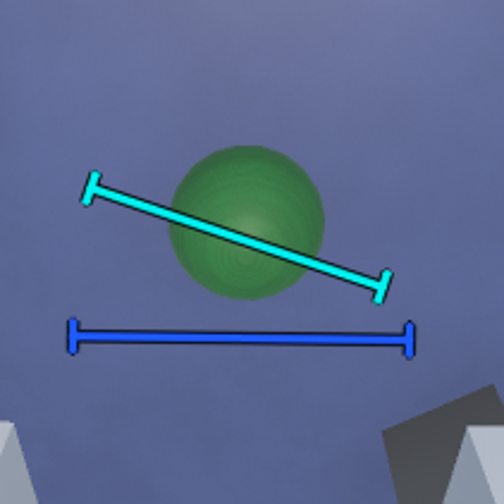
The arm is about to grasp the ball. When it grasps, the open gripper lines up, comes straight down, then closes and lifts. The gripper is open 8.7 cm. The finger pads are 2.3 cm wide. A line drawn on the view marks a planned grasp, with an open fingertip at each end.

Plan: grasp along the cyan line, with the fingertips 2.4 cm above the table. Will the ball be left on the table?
No
